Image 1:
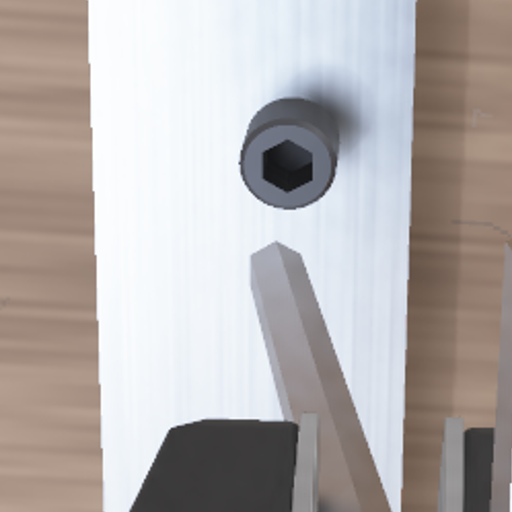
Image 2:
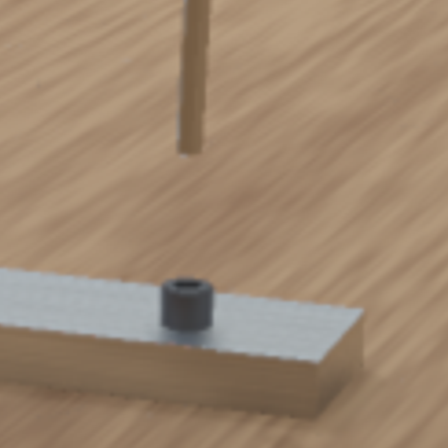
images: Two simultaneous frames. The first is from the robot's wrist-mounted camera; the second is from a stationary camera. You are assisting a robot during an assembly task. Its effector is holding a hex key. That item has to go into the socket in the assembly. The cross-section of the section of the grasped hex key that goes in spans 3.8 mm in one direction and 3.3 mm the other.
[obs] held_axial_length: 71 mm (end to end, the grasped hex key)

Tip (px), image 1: (274,267)
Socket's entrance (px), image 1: (287,166)
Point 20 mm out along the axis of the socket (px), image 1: (264,272)
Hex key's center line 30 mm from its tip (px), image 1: (335,469)
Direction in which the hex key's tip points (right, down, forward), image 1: [-0.23, -0.24, 0.94]
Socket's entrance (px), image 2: (187,284)
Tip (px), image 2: (188,151)
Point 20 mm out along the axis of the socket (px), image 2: (191,140)
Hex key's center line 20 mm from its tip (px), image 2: (196,14)
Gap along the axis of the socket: 18.6 mm
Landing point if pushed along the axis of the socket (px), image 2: (184,285)
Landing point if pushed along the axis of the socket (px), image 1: (294,169)
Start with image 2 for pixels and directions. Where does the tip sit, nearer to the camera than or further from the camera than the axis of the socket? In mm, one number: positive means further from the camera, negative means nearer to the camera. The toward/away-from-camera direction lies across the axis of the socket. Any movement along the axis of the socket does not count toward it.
-0.5
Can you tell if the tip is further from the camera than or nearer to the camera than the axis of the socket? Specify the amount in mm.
Nearer, 0.5 mm
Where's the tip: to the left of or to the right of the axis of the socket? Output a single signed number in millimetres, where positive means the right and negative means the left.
-0.4
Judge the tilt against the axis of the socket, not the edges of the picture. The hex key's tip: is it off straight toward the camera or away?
Away, by 11°.
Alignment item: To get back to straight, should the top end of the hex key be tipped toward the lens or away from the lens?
The top end should be tipped 11° away from the lens.
